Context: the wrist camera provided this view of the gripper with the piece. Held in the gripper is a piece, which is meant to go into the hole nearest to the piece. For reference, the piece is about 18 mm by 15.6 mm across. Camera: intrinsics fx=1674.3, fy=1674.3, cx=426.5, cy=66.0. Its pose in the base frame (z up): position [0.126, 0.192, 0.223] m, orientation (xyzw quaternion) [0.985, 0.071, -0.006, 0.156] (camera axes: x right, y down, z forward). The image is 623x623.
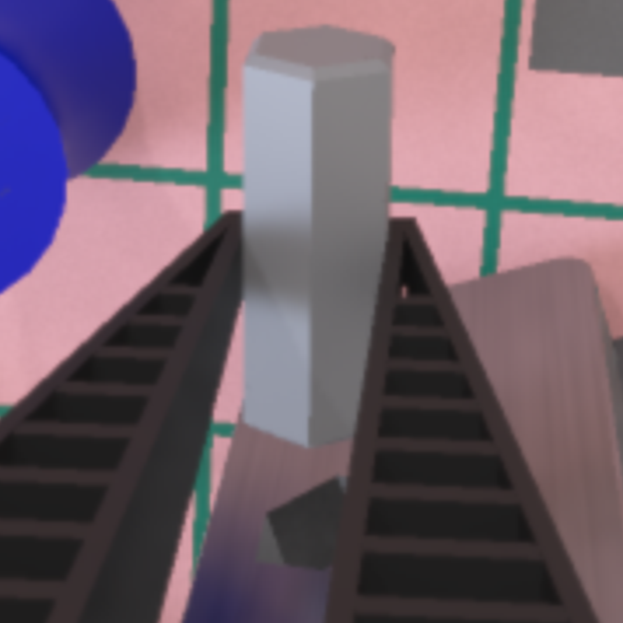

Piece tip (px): (316, 413)
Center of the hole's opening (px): (330, 520)
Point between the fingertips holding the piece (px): (321, 237)
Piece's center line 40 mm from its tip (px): (320, 88)
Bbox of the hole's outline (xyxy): [256, 475, 401, 569]
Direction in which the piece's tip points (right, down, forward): [-0.03, 0.95, 0.31]
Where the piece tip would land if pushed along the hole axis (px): (341, 485)
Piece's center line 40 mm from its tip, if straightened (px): (206, 100)
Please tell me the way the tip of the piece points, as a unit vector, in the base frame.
[0.11, -0.99, -0.01]
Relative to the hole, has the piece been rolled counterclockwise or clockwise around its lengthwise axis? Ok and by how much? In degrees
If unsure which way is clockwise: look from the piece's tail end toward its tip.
0°
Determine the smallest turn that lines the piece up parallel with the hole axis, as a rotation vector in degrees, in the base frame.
[0, 0, 18]
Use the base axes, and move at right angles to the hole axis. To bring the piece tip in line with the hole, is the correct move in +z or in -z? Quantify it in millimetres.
+z, 7.0 mm
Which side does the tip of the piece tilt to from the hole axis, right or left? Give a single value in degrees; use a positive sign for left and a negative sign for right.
17
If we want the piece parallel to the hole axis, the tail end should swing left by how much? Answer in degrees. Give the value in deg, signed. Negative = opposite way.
17
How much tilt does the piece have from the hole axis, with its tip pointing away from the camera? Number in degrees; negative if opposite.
5
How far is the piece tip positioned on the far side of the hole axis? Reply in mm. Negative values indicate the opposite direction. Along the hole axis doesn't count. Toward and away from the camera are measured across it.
6.6
